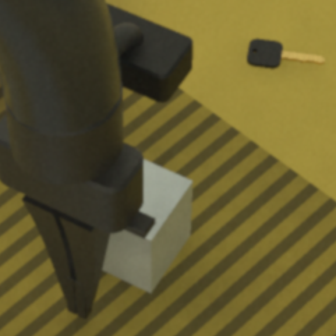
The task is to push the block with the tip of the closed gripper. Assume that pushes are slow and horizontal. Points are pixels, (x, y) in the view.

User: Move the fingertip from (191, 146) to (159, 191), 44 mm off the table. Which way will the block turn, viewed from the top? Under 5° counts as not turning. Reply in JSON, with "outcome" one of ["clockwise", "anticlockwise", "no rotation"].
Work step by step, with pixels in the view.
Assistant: In the view, it goes mostly down.
The center of mass is at (143, 225). Projected to the push's height, it's at (143, 212).
The push's line passes through the center of mass.
Pushing down, through the center of mass, slides it with almost no turn.
Answer: {"outcome": "no rotation"}
